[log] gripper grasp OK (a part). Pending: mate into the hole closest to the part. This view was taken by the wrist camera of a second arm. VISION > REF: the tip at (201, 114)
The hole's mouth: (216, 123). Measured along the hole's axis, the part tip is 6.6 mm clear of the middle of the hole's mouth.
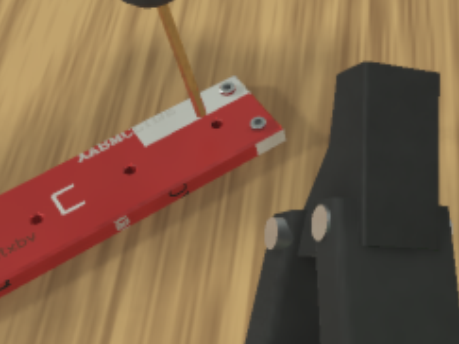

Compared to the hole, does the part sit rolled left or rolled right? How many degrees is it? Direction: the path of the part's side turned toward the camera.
Can't tell exactly from this view: probably between 3 deg left and 53 deg right. A closer look or another angle would help.
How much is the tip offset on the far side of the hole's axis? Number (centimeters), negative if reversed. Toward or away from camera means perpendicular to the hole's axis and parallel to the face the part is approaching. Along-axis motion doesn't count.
-0.1
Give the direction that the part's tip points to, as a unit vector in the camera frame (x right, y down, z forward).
[0.15, 0.79, 0.60]
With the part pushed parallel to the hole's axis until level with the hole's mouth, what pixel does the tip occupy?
(206, 129)
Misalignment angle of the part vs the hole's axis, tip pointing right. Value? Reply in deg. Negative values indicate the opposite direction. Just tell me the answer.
3
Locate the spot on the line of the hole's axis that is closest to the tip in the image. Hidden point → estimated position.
(212, 108)
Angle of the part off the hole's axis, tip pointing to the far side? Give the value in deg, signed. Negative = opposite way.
-10
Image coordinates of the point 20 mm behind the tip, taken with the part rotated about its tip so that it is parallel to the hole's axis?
(187, 66)
